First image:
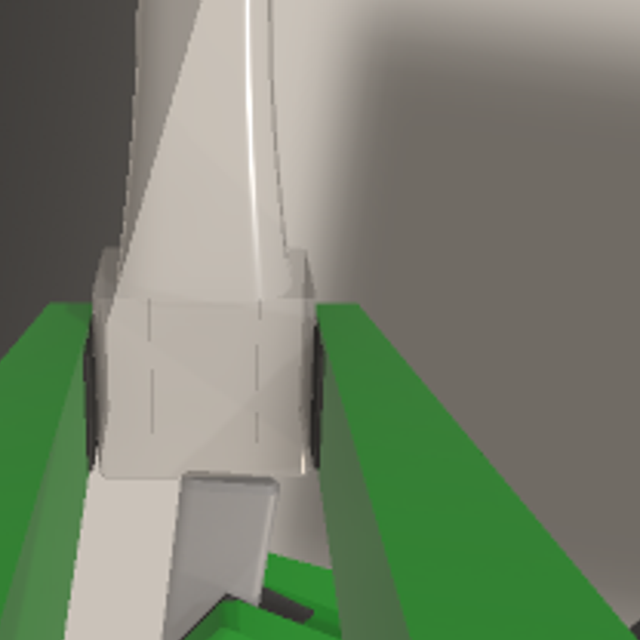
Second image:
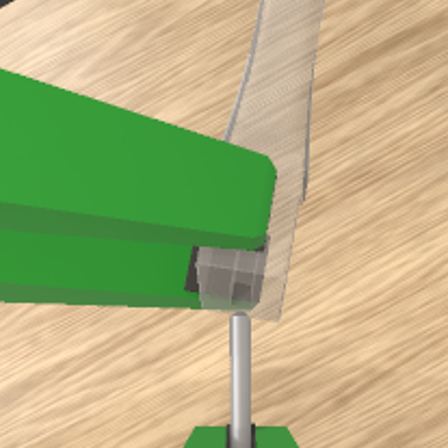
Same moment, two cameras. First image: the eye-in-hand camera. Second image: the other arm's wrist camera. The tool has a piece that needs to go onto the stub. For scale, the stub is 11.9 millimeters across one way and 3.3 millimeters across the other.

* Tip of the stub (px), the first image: (231, 478)
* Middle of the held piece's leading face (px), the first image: (204, 443)
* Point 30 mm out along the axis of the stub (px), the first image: (263, 265)
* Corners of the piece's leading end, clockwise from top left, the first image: (109, 412), (298, 411), (309, 478), (98, 479)
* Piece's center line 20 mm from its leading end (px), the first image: (204, 286)
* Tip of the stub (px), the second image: (240, 318)
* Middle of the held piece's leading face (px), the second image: (240, 295)
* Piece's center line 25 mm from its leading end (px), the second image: (263, 166)
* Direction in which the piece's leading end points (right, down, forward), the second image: [-0.15, 0.96, -0.24]
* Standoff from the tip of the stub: 4.9 mm
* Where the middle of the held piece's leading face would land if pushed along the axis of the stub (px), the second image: (240, 323)
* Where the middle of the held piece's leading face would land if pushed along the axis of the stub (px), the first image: (200, 474)

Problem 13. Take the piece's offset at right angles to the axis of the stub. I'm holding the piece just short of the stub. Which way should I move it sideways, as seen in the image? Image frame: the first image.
Right.

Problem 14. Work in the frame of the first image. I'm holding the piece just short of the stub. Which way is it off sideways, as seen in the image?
Left.

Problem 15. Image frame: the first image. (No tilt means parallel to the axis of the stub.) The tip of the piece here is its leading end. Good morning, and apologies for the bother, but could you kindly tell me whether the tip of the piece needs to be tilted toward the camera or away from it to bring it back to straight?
Away

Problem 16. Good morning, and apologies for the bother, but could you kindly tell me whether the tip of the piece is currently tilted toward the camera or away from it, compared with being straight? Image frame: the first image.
Toward

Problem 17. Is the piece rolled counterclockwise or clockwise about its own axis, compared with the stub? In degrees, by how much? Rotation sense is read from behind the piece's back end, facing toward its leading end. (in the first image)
0°

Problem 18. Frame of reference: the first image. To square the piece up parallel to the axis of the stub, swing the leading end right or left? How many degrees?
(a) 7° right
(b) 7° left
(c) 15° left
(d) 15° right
b
